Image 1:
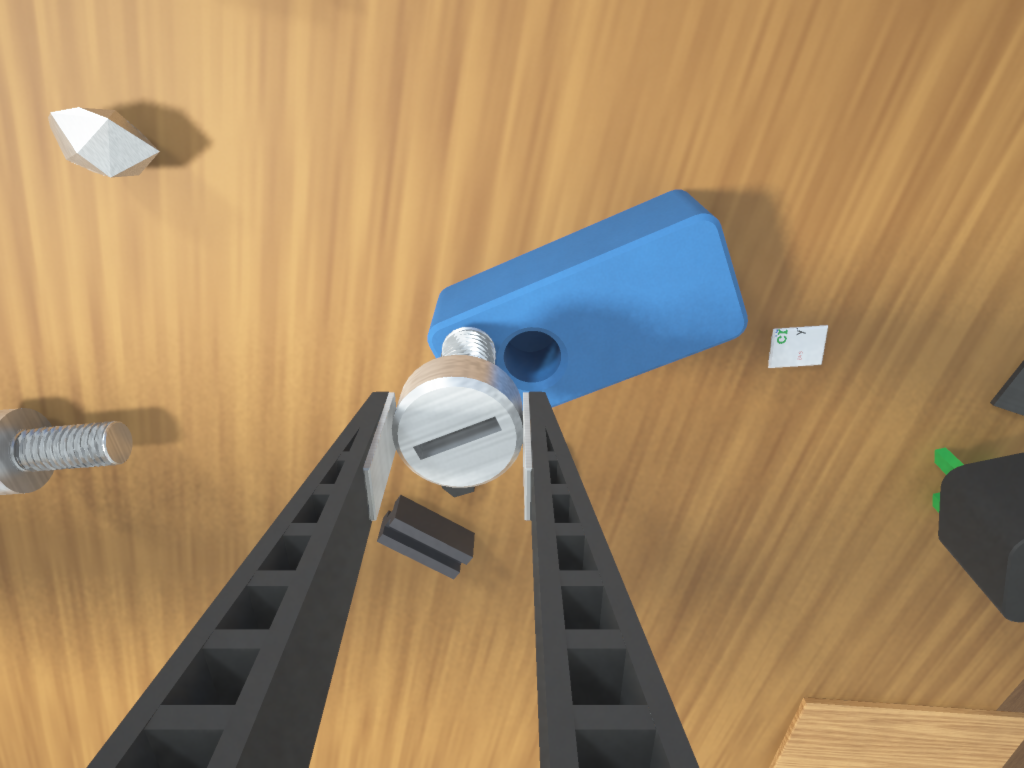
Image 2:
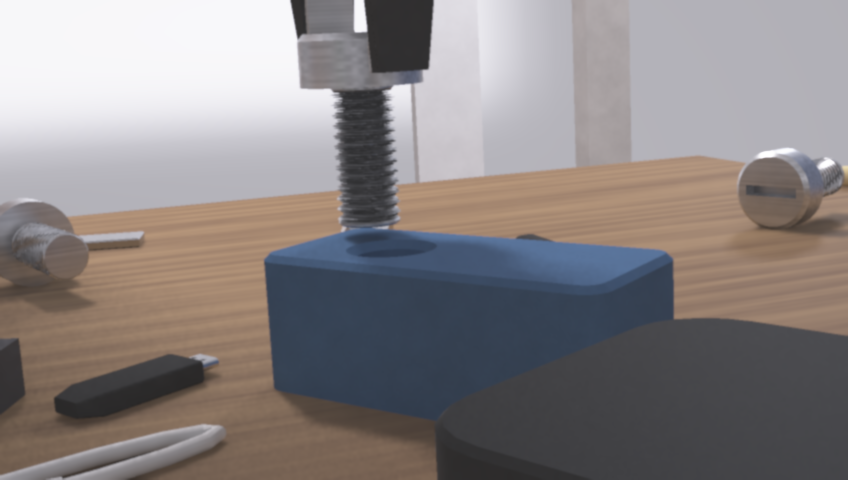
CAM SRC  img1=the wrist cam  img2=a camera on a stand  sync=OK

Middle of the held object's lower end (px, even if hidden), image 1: (469, 350)
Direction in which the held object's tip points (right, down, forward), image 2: [0.05, 0.98, 0.19]
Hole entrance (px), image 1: (532, 360)
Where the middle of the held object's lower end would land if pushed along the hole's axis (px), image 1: (469, 345)
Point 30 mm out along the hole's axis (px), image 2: (384, 120)
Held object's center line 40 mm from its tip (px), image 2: (360, 61)
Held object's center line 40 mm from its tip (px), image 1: (459, 422)
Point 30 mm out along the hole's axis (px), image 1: (535, 411)
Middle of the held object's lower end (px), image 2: (369, 222)
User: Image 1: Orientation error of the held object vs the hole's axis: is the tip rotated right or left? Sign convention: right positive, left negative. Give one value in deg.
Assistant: 0
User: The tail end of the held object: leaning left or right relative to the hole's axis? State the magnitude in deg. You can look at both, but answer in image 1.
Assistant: 0°
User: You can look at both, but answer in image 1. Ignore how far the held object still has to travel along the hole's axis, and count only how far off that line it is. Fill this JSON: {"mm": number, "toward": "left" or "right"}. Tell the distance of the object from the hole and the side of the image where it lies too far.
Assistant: {"mm": 19, "toward": "left"}
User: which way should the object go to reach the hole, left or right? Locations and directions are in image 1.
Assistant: right
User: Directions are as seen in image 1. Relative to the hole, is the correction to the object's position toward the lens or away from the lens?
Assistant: Away from the lens
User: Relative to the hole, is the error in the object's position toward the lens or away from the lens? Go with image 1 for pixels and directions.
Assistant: Toward the lens
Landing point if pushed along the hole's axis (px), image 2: (370, 235)
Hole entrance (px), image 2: (391, 248)
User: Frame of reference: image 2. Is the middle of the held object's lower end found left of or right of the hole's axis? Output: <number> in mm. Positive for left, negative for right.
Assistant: +5
